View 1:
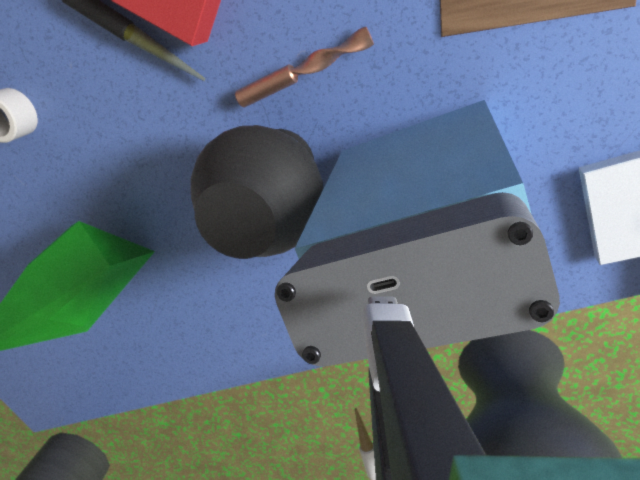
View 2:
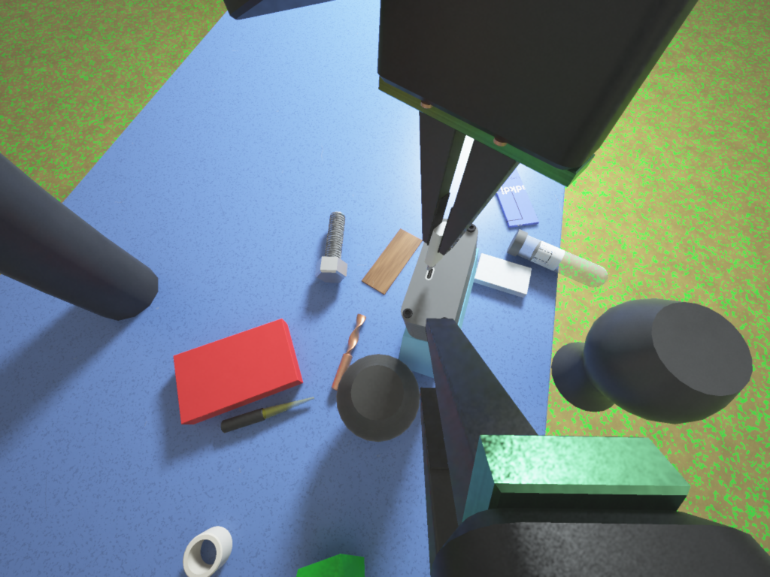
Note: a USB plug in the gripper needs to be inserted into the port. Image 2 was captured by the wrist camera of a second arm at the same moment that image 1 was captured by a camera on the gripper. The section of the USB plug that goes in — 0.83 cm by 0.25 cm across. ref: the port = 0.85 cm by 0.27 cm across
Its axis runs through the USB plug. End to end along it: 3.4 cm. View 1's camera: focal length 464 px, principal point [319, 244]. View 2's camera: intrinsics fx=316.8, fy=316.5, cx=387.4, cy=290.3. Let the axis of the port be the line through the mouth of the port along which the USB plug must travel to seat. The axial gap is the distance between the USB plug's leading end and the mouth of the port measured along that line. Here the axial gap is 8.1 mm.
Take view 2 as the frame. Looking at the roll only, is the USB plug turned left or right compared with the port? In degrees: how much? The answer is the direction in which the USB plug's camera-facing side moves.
left, 23°

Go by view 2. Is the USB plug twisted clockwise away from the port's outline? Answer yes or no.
Yes

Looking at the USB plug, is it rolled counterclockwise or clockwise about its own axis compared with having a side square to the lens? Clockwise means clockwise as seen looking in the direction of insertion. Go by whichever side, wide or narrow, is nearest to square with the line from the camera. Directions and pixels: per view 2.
clockwise

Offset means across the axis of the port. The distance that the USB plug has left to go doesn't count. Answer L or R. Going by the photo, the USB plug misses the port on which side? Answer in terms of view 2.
R

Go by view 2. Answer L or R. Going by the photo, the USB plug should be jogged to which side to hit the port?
L

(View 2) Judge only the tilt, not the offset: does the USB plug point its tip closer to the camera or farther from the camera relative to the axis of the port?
closer

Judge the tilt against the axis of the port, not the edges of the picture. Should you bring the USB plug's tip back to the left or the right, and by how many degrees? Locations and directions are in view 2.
The right, 15°
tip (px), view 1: [382, 299]
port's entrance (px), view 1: [383, 284]
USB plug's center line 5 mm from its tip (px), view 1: [384, 309]
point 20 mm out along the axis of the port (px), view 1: [372, 314]
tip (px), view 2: [431, 267]
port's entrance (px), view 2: [429, 273]
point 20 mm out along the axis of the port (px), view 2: [427, 257]
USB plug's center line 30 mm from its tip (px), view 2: [441, 233]
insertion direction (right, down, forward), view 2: [0.18, 0.45, 0.88]
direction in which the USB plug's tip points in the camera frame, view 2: [-0.08, 0.57, 0.82]
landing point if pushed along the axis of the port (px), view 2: [432, 273]
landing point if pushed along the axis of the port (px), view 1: [386, 288]
